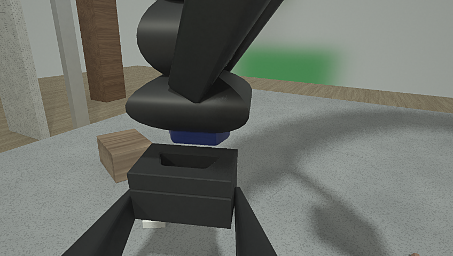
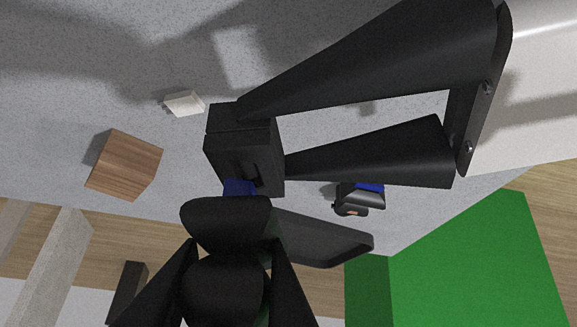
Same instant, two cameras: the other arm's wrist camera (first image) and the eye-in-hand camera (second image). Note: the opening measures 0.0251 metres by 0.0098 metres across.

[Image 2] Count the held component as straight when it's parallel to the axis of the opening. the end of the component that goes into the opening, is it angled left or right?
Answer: right

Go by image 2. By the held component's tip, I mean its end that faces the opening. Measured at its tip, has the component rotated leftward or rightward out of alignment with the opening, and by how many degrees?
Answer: Rightward, 2.0°

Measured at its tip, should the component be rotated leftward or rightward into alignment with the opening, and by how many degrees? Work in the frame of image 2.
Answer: Leftward, 2.0°

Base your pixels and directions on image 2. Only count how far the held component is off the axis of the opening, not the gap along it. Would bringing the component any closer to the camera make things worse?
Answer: Yes

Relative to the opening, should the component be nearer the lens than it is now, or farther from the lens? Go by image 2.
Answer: Farther
